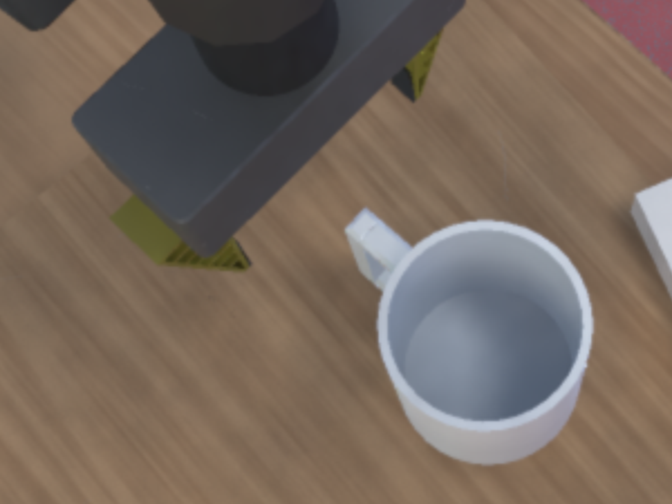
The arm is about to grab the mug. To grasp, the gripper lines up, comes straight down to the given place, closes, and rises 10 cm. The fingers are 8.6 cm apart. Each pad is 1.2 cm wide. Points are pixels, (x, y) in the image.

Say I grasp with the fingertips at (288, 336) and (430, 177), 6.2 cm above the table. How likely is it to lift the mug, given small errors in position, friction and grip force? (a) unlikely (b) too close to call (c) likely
c
